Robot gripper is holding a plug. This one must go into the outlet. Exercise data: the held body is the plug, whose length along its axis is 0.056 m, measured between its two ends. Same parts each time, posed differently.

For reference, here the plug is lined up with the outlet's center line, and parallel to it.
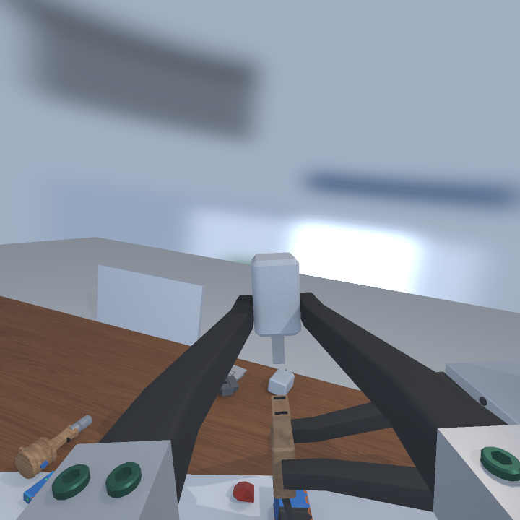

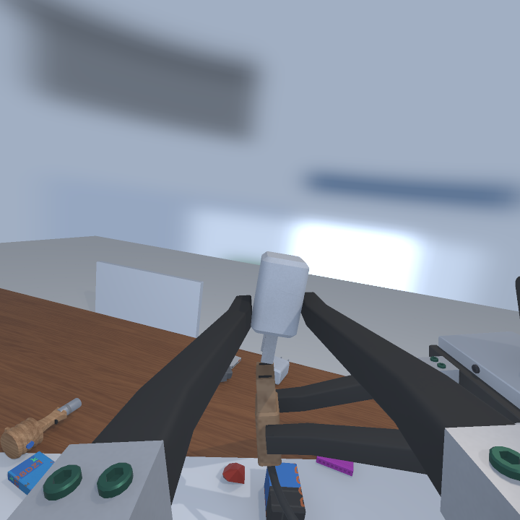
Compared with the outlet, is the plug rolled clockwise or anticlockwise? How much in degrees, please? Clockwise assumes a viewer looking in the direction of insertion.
0°

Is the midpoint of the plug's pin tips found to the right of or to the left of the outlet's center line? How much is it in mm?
right, 1 mm

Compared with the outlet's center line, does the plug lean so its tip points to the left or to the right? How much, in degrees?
left, 13°
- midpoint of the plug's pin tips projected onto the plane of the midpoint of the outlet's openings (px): [267, 368]

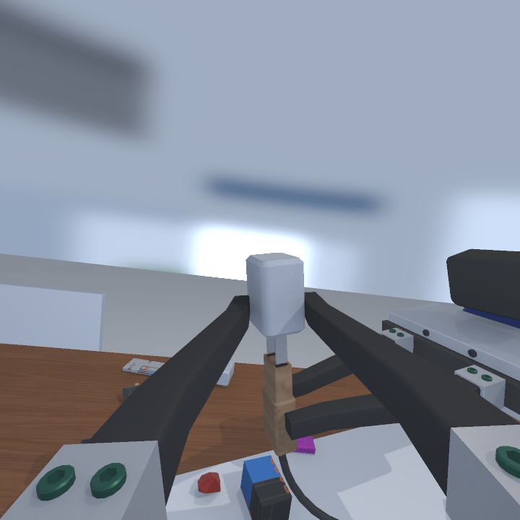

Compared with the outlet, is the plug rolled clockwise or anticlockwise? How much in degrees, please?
0°

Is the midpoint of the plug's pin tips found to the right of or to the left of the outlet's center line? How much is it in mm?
0 mm

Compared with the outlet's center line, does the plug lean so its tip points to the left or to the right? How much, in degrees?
0°
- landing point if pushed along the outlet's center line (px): [277, 359]

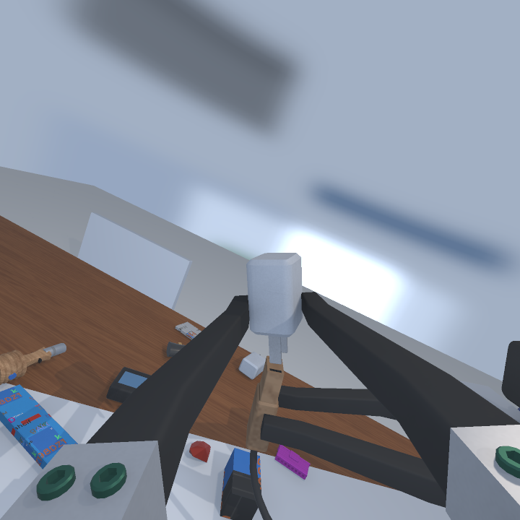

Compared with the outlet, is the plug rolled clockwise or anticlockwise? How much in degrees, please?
clockwise, 19°

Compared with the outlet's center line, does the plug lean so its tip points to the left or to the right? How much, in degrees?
right, 15°
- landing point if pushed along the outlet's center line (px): [274, 374]

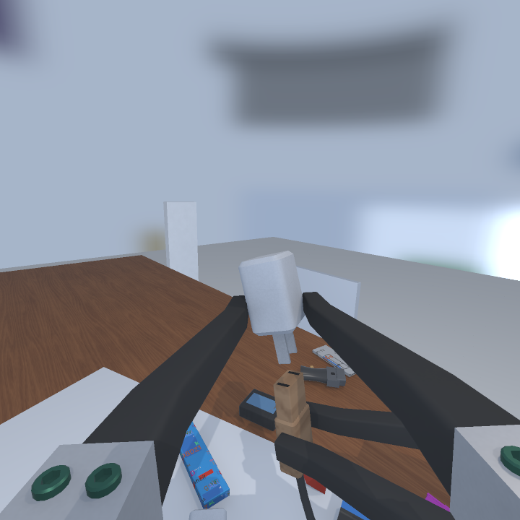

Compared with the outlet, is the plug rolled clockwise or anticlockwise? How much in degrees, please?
anticlockwise, 11°

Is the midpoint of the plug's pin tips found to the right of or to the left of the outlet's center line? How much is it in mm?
right, 1 mm

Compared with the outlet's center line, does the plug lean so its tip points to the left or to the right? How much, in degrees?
right, 6°
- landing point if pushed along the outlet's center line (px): [290, 380]
